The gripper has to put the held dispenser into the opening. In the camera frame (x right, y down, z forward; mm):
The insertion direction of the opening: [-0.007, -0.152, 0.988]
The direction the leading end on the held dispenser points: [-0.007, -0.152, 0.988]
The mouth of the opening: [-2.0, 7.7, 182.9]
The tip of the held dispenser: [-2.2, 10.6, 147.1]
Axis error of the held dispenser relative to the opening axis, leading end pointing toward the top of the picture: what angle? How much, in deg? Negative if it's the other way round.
0
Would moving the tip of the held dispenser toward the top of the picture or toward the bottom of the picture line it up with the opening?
down
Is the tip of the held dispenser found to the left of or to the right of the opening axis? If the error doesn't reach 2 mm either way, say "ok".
ok
